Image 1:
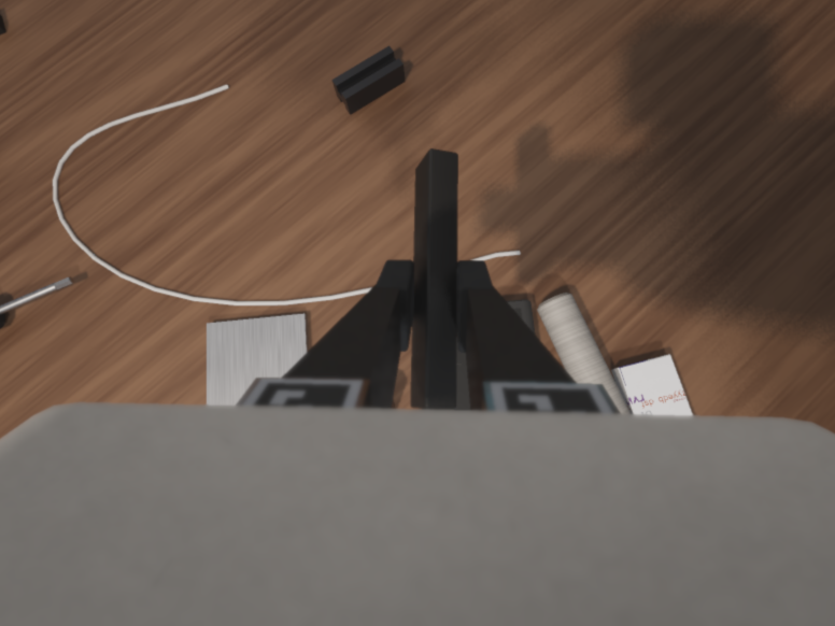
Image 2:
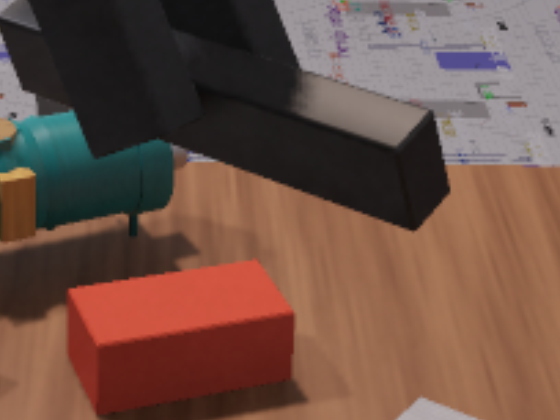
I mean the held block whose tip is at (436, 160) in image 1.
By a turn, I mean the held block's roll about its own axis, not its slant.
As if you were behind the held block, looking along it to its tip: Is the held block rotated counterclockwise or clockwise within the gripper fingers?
Clockwise
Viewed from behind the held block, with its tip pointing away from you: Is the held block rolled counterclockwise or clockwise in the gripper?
Clockwise
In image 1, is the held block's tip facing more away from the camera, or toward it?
Away
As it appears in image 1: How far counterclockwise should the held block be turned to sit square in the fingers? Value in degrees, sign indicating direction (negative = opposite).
20.0
